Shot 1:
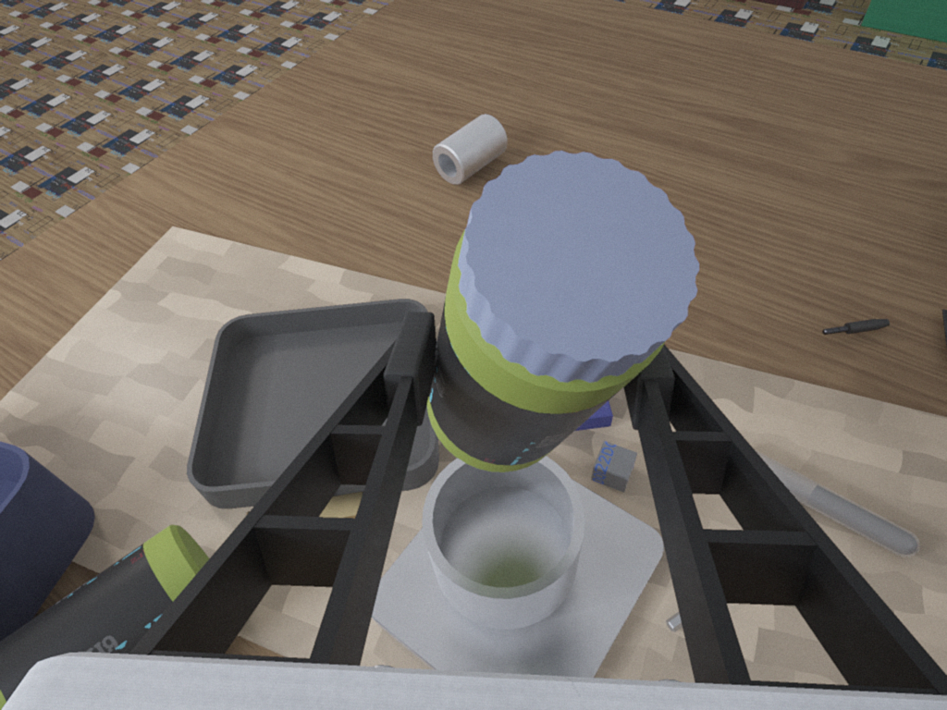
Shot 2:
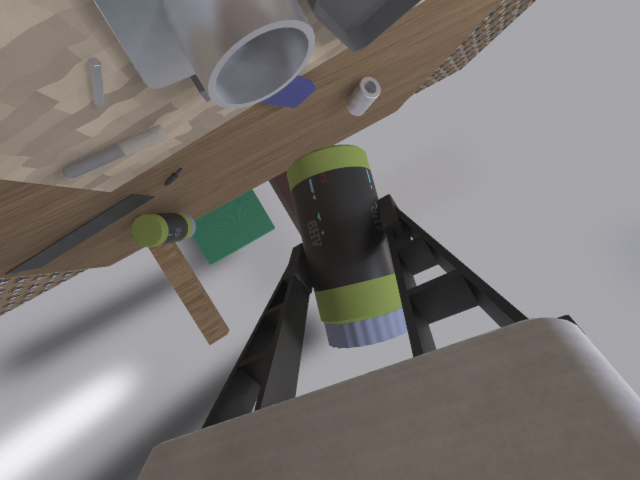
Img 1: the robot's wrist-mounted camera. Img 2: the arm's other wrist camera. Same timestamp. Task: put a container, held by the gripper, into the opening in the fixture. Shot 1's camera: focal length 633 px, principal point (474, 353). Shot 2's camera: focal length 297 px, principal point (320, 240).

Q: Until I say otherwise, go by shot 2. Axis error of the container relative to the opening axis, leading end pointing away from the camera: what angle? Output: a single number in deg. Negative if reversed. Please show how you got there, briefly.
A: If it were straight, the container would be seen about 82° from end-on
It's seen about 69° from end-on
Its back end leans 82 - 69 = 13° toward the camera, so its leading end points away from the camera
Answer: 13

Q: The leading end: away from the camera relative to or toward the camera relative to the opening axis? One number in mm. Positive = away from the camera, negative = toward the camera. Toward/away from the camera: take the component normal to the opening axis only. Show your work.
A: Shot 2: leading end at (325, 163), opening at (263, 70)
Shot 1: leading end at (497, 402), opening at (502, 515)
Let g be the gap along the axis, d the offset away from shot 2's camera, and s the offset to the right in shot 2
s ≈ 4.6 mm
In shot 2 it looks 58.7 mm out along the axis: 0.89 g + 0.45 d - 0.01 s = 58.7
In shot 1 it looks 38.1 mm out along the axis: 0.4 g + 0.87 d + 0.28 s = 38.1
Solving: g = 58.1 mm, d = 15.6 mm
Answer: 15.6

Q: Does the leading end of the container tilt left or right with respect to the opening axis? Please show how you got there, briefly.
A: Leading end at (325, 163)
50 mm back along its center line: (345, 242)
If it were straight, that would be at (366, 233)
The difference has a component of 21.5 px left
At about 1.67 px/mm, that's 21.5 / 1.67 = 12.9 mm
Its back end leans asin(12.9 / 50) = 15° that way, so its leading end points right
Answer: right
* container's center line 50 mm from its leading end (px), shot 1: (527, 349)
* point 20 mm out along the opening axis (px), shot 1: (501, 493)
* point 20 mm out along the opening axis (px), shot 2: (282, 103)
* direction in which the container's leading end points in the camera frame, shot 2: [-0.23, -0.96, 0.13]
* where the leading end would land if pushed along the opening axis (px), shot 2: (277, 77)
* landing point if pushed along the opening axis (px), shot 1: (501, 478)

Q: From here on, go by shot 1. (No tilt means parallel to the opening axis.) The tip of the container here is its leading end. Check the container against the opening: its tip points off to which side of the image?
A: Left

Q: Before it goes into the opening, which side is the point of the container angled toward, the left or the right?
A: It's angled toward the left.
